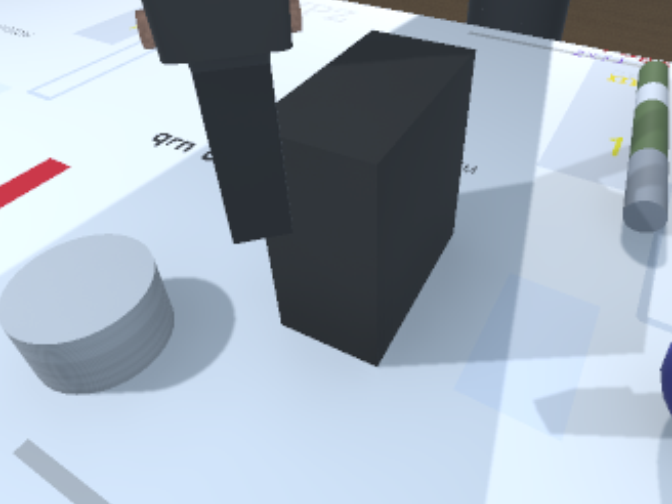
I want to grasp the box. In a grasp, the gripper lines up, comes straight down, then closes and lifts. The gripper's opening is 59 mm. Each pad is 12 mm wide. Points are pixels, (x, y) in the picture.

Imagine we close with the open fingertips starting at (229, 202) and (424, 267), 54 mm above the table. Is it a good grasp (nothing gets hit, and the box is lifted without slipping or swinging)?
Yes.
